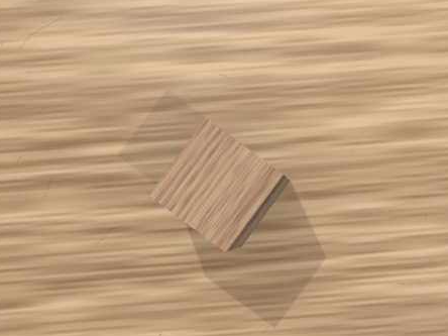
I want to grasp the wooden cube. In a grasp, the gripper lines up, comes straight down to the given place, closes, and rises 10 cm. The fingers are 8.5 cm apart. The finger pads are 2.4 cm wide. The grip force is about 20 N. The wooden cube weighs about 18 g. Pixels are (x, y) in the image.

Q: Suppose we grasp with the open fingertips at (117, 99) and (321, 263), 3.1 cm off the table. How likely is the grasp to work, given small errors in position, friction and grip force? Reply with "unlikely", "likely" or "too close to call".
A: too close to call
